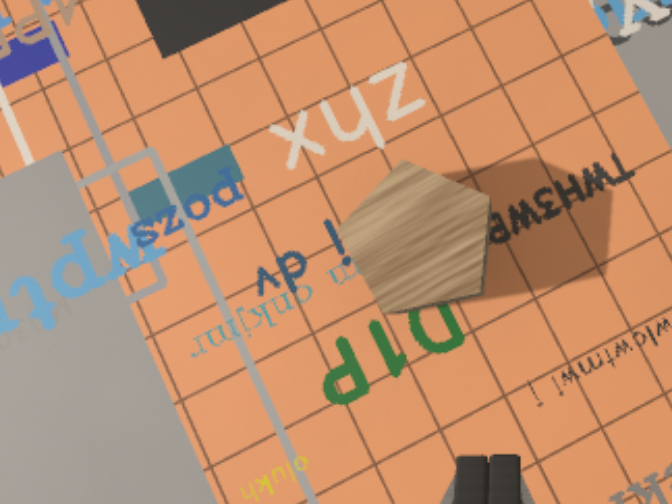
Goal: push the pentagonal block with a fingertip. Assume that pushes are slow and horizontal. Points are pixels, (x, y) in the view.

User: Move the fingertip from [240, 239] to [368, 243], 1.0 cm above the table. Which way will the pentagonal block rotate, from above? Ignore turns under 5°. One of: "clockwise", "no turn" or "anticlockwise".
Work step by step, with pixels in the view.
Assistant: In the view, it goes mostly right.
The center of mass is at [424, 242].
The push's line passes through the center of mass.
Pushing right, through the center of mass, slides it with almost no turn.
Answer: no turn
